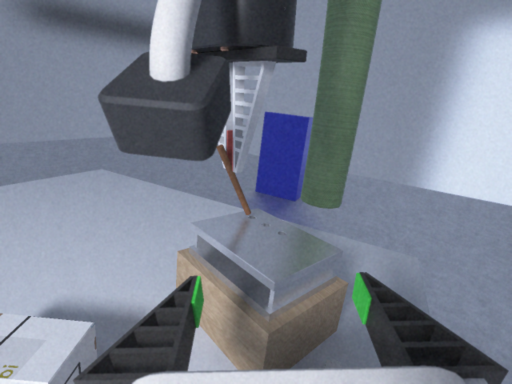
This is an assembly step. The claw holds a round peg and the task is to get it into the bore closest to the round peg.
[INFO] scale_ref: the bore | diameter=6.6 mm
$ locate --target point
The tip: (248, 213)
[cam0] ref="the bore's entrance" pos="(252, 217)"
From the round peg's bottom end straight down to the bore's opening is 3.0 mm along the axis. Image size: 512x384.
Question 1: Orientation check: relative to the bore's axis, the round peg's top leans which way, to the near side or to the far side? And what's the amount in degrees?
23° to the near side
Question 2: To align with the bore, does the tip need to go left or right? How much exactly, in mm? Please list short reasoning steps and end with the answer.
Tip at (248, 213), bore at (252, 217)
Gap along the axis ≈ 3.0 mm
Pushed straight in, it lands at (247, 216)
Its miss has a component of 4.2 px left
Scale that way ≈ 1.21 px/mm
Offset = 4.2 / 1.21 = 3.5 mm
=> 3.5 mm right
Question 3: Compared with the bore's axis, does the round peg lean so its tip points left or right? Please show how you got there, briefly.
Tip at (248, 213)
50 mm back along its center line: (227, 164)
If it were straight, that would be at (255, 153)
The difference has a component of 25.1 px left
At about 1.34 px/mm, that's 25.1 / 1.34 = 18.7 mm
Its top leans asin(18.7 / 50) = 22° that way, so its tip points right
=> right
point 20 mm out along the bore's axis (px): (254, 194)
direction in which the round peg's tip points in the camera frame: [0.28, 0.74, 0.60]
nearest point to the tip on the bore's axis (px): (252, 213)
